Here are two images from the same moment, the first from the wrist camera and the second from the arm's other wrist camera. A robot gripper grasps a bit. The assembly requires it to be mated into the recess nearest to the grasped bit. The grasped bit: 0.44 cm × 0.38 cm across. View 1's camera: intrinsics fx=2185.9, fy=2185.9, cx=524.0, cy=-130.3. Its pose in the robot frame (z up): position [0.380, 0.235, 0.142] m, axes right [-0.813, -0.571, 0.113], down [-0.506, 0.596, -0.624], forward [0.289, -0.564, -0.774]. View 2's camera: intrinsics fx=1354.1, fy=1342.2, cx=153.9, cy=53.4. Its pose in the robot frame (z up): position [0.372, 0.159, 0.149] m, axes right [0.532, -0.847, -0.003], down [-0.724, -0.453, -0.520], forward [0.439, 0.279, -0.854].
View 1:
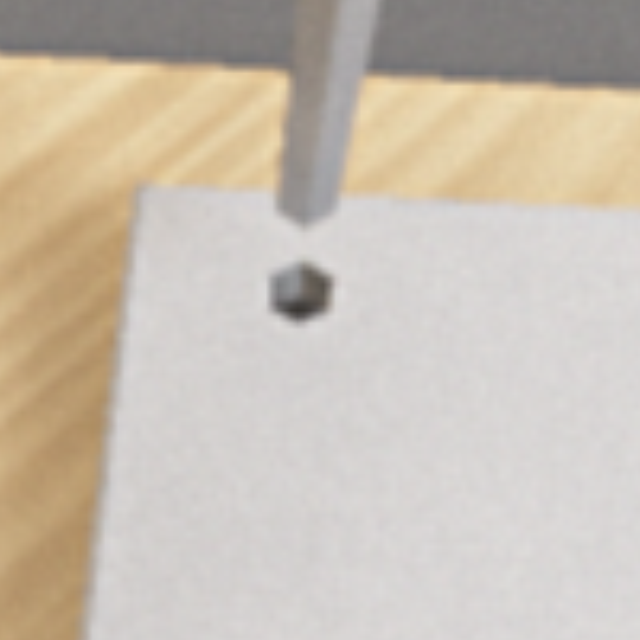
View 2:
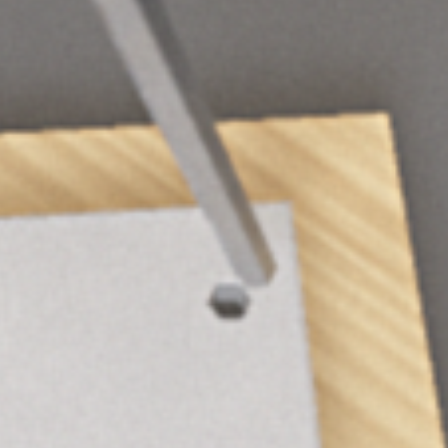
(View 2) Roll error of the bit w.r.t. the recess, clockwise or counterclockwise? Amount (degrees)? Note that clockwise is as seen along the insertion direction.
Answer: Counterclockwise, 0.9 deg

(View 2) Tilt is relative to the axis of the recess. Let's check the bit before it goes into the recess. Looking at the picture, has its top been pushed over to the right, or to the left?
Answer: Left

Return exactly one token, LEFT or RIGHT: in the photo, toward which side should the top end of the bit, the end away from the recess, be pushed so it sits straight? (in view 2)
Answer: RIGHT

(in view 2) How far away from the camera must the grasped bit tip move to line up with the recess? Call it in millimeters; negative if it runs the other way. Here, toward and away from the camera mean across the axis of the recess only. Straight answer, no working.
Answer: -0.5

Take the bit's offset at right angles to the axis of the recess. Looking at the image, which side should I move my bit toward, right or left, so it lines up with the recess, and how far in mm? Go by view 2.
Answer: Left, 2.3 mm

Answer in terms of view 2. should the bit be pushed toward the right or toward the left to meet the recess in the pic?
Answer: toward the left

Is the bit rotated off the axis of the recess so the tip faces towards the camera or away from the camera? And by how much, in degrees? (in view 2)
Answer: Away, 4.2 deg

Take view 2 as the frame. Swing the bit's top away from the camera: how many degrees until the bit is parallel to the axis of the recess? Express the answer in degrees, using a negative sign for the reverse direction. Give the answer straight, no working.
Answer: 4.2

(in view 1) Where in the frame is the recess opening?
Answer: [300, 290]

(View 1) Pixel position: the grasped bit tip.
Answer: [306, 197]

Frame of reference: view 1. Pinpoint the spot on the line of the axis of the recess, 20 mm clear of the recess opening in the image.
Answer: [312, 125]

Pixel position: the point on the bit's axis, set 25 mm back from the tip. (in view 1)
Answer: [328, 54]

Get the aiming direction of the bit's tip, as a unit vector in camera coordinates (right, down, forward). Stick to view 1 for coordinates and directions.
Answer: [-0.13, 0.43, 0.89]

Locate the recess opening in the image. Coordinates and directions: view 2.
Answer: [229, 300]

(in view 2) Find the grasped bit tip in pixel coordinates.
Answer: [256, 270]

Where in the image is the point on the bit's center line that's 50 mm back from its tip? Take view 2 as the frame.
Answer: [138, 25]

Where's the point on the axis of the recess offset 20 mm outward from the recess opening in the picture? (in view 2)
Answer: [239, 222]

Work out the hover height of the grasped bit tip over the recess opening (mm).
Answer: 7.9 mm

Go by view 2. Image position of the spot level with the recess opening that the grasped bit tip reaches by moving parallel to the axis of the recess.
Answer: [252, 299]

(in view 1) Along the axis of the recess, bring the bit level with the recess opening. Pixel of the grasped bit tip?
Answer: [302, 258]
